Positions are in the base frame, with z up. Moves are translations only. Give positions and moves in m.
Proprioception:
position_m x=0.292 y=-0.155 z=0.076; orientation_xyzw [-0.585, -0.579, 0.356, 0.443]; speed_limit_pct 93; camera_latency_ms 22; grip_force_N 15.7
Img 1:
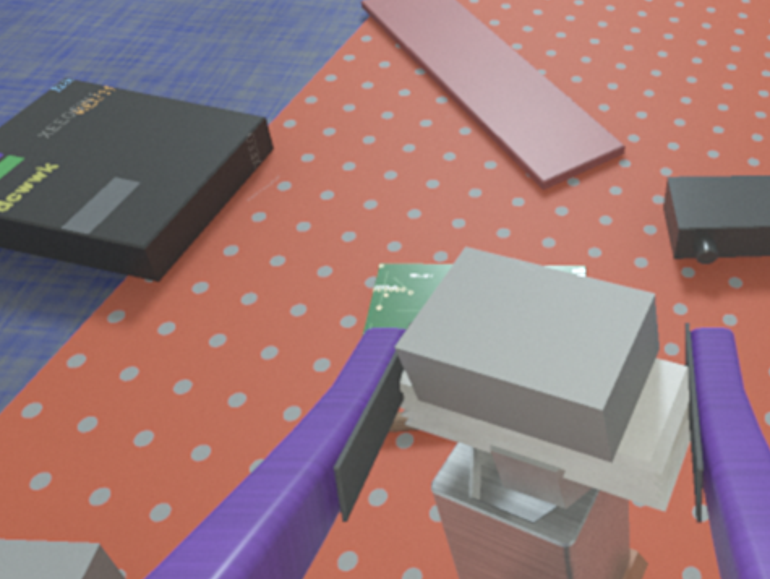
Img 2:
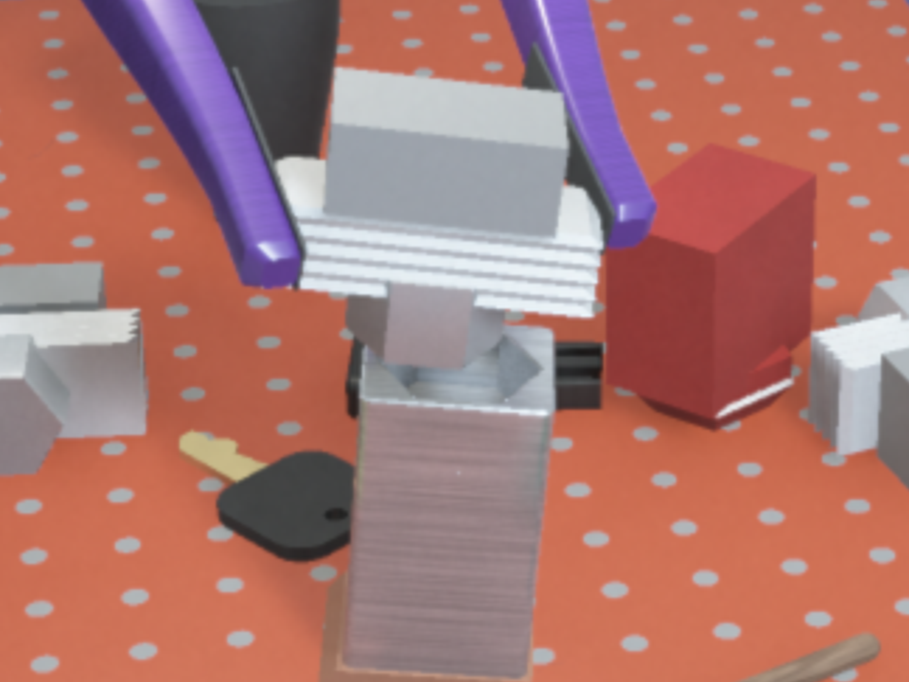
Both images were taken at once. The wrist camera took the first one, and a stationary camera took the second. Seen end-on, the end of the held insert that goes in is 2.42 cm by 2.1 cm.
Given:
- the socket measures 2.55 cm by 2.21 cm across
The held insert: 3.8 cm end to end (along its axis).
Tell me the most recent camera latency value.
22 ms
